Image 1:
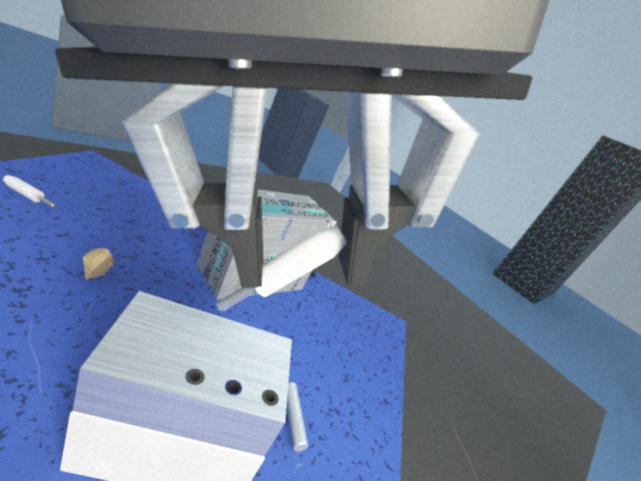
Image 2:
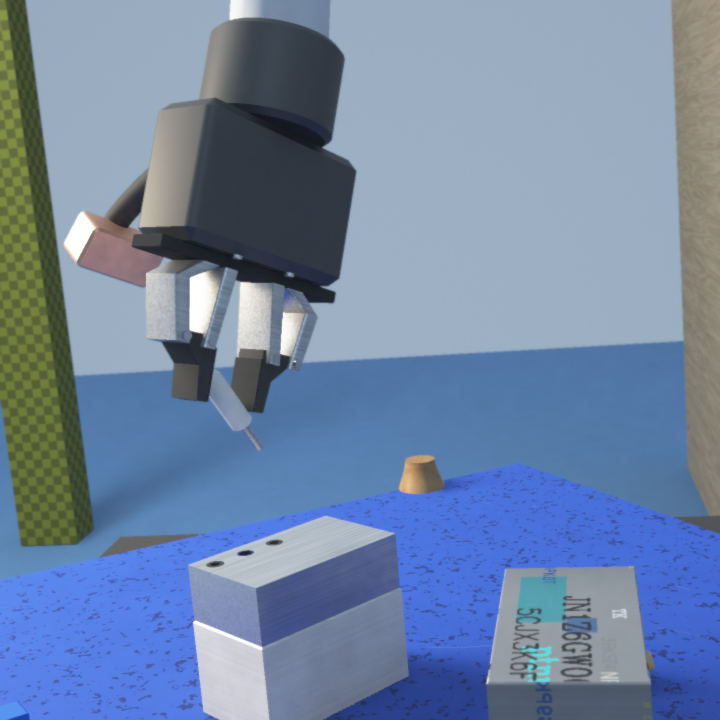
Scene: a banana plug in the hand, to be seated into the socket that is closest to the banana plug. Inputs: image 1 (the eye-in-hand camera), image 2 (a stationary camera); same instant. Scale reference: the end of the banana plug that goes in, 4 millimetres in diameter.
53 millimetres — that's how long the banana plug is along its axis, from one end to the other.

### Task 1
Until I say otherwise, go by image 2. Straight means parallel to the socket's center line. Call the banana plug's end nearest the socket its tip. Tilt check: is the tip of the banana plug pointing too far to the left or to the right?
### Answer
right

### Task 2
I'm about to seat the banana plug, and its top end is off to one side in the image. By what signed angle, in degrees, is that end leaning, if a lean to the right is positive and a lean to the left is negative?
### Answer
-24°

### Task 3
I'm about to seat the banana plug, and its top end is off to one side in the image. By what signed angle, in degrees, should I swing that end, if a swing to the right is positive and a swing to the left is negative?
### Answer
24°

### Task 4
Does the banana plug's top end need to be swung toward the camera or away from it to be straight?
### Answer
The top end needs to be swung away from the camera.

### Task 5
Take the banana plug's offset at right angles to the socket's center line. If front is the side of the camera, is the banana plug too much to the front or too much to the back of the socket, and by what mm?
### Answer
Too much to the back, 4.9 mm.

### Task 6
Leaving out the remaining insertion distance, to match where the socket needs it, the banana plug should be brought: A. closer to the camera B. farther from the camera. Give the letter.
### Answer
A

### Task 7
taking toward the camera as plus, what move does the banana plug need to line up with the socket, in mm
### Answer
+4.9 mm

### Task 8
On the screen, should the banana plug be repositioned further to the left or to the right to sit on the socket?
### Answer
It should be repositioned further to the right.

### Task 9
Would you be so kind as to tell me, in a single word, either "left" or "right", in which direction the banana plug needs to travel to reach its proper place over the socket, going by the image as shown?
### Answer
right
